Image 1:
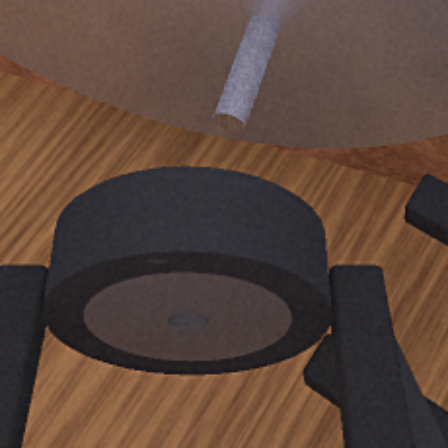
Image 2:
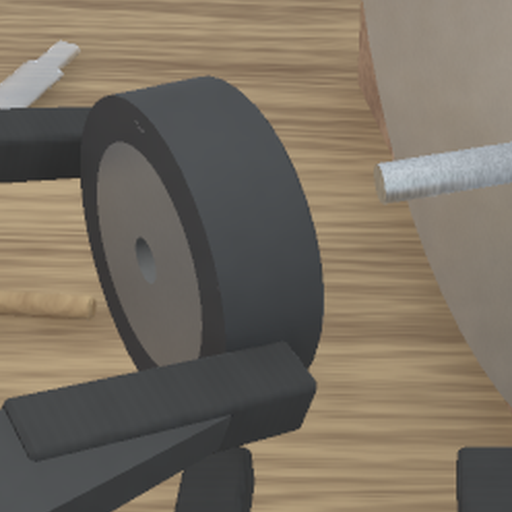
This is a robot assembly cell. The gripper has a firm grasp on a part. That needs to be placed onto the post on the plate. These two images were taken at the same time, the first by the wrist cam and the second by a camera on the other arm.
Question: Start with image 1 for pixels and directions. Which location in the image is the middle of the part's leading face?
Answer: [190, 237]
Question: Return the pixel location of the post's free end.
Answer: [229, 122]
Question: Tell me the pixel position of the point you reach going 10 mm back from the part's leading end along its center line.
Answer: [188, 295]
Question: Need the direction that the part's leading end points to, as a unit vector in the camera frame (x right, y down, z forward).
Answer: [0.00, -0.73, 0.68]
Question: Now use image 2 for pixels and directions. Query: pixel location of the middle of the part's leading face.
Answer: [240, 231]
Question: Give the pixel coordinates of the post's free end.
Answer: [379, 184]
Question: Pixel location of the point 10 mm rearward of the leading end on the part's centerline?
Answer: [174, 251]
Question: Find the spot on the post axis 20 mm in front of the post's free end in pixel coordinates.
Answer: [239, 207]
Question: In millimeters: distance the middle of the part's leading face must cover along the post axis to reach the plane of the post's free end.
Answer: 19.9 mm
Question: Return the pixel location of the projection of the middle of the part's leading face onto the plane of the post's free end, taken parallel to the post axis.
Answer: [377, 208]
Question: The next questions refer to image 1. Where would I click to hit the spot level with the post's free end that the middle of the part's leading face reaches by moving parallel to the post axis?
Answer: [227, 135]
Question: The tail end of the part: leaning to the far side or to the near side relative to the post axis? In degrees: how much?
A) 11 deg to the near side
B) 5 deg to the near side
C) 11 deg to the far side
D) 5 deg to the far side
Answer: A
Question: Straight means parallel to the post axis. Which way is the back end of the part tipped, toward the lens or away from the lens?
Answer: Toward the lens
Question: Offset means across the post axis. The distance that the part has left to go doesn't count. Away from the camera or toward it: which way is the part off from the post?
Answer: away
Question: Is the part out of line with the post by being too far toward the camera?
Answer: No
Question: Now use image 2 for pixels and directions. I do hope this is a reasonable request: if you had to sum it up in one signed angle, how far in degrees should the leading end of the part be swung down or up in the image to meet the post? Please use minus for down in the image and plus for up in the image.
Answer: -6°
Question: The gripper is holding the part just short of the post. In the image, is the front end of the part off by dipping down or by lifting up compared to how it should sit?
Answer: up
